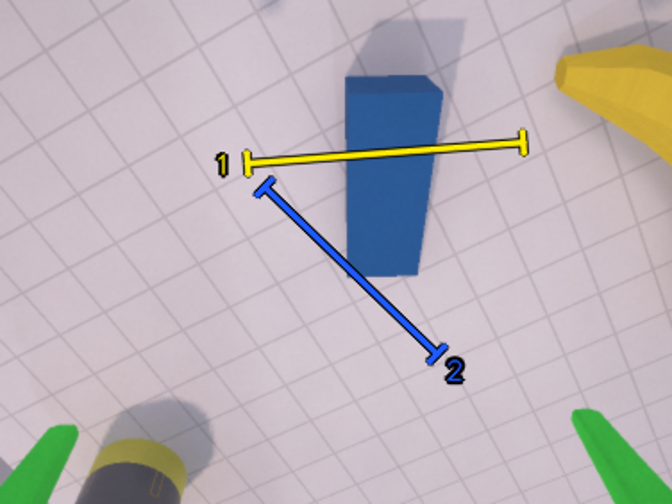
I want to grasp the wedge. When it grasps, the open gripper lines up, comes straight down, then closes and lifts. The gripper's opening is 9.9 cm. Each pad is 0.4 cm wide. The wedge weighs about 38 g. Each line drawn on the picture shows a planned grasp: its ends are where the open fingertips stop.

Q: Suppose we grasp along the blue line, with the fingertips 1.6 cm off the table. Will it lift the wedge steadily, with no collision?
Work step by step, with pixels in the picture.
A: Open fingertips: (264, 187) and (437, 354)
Way in: clear.
Between the pads: nothing. They close 0.7 cm short of it.
Answer: No
